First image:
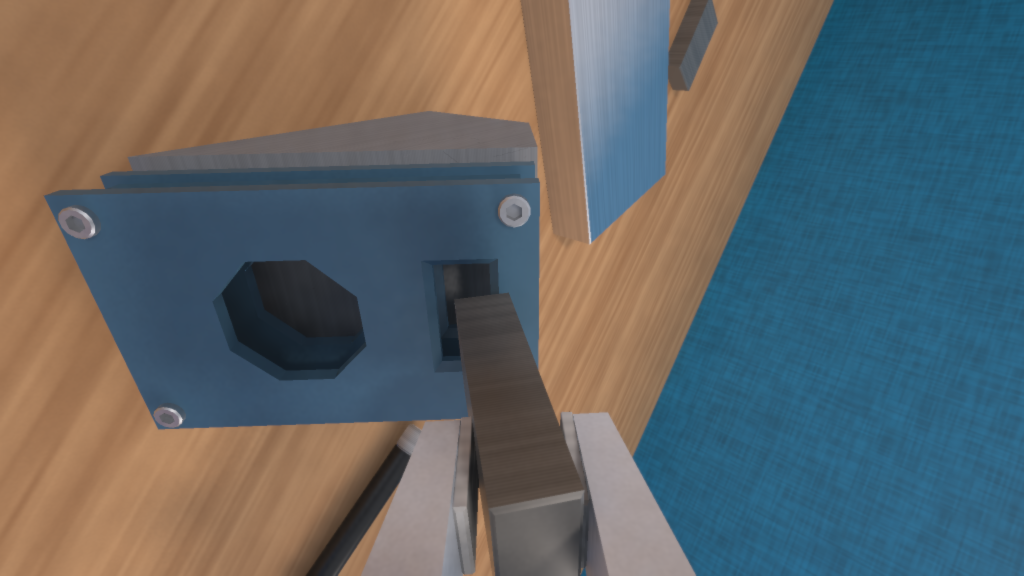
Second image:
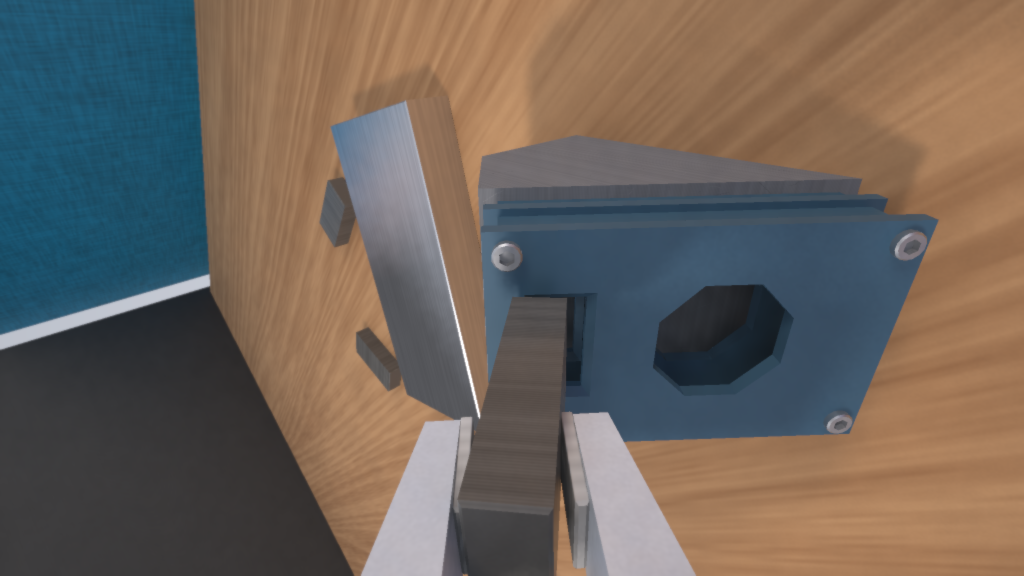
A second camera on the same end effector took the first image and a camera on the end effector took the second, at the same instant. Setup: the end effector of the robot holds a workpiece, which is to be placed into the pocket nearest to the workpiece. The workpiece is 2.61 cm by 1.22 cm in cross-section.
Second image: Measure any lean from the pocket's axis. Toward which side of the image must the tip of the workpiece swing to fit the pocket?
Left
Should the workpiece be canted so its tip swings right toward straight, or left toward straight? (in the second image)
Left
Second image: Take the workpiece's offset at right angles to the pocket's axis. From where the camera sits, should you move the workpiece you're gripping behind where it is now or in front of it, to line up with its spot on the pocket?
Behind
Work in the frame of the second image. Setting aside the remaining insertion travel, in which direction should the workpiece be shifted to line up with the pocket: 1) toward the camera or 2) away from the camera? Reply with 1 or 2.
2
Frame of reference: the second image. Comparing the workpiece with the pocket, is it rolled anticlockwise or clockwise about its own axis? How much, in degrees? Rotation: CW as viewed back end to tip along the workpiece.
anticlockwise, 1 degree
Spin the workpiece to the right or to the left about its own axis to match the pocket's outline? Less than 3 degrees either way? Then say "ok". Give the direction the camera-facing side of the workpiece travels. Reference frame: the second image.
ok
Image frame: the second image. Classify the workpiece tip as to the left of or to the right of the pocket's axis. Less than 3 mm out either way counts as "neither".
left
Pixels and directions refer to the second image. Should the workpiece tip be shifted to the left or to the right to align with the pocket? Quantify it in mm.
right, 4.3 mm
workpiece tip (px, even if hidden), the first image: (485, 343)
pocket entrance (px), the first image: (463, 319)
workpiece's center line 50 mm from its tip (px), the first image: (532, 537)
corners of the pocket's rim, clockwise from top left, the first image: (430, 268), (489, 267), (493, 364), (441, 365)
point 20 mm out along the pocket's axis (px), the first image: (457, 371)
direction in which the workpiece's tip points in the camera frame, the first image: [-0.19, -0.46, 0.87]
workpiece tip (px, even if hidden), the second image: (540, 344)
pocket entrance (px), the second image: (559, 348)
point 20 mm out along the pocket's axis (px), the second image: (569, 403)
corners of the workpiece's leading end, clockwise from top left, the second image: (515, 297), (564, 299), (563, 387), (519, 385)
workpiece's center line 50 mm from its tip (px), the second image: (513, 542)
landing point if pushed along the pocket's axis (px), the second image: (539, 334)
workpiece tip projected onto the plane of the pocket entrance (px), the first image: (485, 333)
